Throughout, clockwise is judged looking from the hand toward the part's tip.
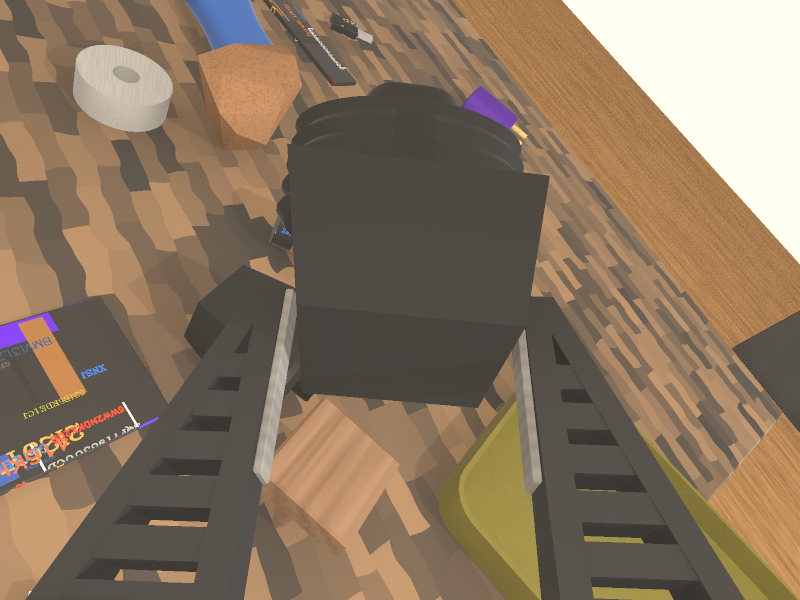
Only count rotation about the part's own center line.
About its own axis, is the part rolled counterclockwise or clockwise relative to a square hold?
Clockwise
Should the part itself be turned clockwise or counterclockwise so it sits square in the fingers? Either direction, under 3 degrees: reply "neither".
Counterclockwise
